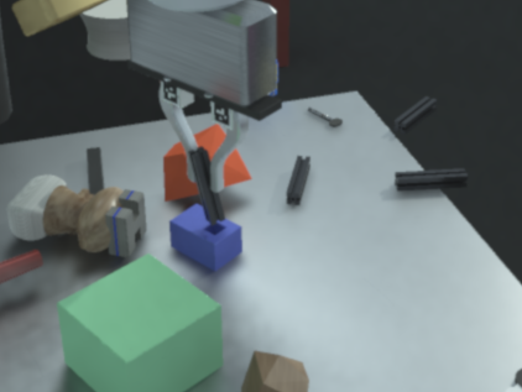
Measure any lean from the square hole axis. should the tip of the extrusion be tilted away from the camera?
yes
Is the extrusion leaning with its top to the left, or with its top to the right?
Top to the left
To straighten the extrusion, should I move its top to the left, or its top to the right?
Top to the right
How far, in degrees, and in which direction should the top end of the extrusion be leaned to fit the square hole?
11° to the right
